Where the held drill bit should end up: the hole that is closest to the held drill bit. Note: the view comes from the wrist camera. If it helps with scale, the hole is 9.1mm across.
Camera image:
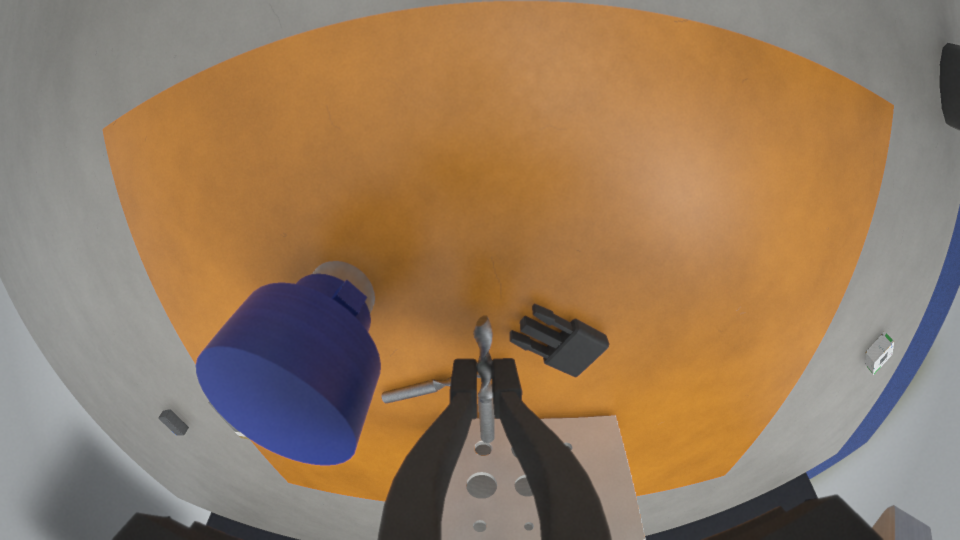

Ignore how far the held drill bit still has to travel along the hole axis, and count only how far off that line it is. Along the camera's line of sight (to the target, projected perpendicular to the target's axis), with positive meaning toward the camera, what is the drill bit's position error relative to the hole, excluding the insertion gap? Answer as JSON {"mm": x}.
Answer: {"mm": 3.5}
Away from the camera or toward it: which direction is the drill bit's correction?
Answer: Away from the camera.
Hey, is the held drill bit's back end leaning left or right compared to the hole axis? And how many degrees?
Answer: Left, 2°
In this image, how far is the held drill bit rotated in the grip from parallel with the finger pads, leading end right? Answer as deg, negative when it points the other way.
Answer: 2
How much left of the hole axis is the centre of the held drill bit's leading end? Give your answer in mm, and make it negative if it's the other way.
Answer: -2.2
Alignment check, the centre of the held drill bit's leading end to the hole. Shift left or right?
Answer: Left
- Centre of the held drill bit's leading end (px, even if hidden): (487, 437)
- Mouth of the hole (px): (483, 448)
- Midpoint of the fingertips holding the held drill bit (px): (484, 371)
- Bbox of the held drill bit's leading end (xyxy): [482, 433, 493, 442]
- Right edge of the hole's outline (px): (491, 448)
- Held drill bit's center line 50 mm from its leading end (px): (484, 370)
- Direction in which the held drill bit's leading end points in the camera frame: [0.04, 0.86, 0.50]
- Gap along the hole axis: 16.5 mm
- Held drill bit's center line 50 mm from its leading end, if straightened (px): (489, 370)
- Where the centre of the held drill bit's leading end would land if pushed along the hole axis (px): (487, 453)
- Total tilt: 2°
